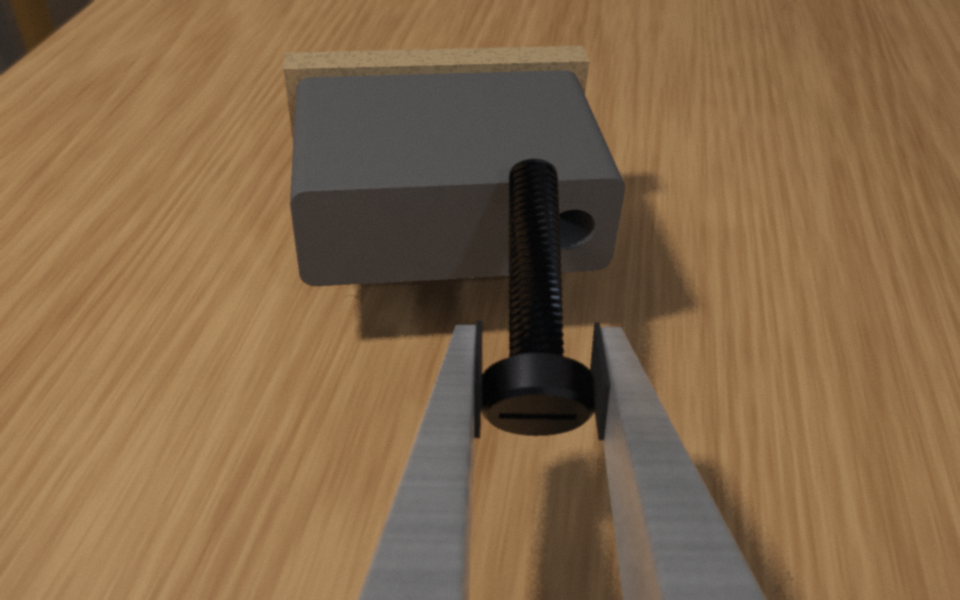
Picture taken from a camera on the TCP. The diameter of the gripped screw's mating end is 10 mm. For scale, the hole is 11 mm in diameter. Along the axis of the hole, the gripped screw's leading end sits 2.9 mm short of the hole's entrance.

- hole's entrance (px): [570, 230]
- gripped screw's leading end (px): [533, 173]
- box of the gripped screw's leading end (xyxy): [509, 157, 557, 188]
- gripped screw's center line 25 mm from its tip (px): [535, 278]
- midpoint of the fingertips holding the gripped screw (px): [536, 348]
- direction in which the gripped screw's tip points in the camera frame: [0.02, -0.85, 0.53]
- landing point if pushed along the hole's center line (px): [530, 165]
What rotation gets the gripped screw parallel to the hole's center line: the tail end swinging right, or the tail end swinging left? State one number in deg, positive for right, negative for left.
+13
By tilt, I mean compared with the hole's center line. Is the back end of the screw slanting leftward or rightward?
It slants leftward.
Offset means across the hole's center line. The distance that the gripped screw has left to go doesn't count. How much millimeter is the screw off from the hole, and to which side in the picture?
4 mm to the left
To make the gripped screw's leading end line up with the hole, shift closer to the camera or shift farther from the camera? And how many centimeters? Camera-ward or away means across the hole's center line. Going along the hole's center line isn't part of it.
1.9 cm farther
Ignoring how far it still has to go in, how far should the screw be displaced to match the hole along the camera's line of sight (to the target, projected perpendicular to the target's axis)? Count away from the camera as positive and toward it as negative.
+19 mm
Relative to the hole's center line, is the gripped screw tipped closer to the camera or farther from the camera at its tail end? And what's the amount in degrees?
13° farther
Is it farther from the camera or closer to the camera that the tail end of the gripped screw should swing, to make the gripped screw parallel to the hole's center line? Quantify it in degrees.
13° closer
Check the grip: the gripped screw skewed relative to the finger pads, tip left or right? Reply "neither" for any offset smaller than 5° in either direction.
neither
